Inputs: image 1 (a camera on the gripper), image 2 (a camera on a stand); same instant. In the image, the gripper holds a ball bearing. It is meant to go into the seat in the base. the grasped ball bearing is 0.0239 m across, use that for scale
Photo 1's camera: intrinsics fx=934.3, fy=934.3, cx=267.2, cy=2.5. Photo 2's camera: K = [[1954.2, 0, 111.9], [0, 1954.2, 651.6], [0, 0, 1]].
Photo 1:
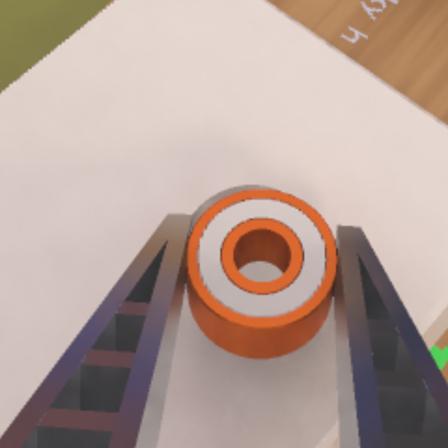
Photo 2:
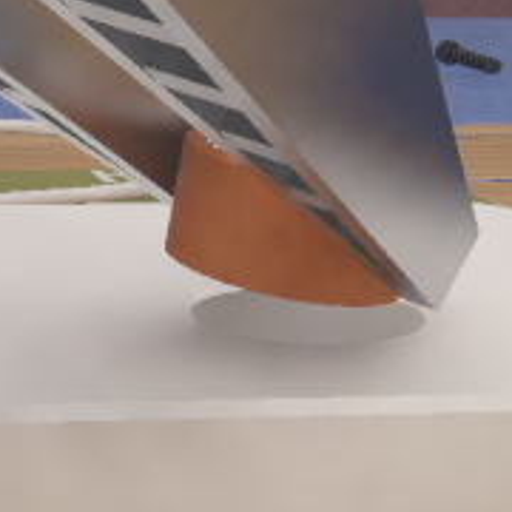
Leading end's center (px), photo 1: (259, 286)
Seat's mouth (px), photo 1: (247, 247)
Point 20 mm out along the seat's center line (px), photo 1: (231, 195)
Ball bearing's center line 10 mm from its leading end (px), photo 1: (261, 258)
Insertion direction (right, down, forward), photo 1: [0.11, 0.62, 0.78]
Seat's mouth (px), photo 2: (307, 314)
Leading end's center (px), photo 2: (283, 268)
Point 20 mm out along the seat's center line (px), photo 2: (319, 118)
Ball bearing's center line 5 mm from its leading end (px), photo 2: (294, 218)
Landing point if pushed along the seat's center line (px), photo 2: (279, 337)
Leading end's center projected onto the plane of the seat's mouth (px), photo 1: (264, 302)
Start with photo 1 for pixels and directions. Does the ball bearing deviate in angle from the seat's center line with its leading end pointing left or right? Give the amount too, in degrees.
Left, 9.1 deg
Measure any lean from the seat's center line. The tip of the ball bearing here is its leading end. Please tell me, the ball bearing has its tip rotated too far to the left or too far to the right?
Too far to the left.
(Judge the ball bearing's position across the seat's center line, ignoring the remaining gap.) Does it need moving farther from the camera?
Yes.
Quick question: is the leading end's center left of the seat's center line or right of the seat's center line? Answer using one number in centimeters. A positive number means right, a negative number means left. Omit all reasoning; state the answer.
0.01
